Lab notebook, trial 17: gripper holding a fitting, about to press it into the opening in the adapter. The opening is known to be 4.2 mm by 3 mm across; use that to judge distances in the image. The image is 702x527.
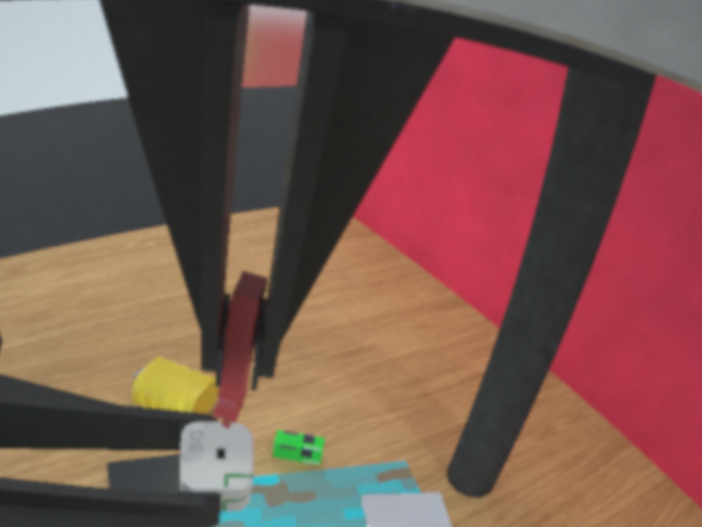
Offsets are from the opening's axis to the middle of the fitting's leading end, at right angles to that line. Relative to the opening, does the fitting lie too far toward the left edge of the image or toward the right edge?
It lies too far toward the right edge.

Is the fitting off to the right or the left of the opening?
It's off to the right.

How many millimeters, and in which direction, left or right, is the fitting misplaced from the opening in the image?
1.2 mm, right

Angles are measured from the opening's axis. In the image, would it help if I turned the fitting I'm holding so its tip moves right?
Yes
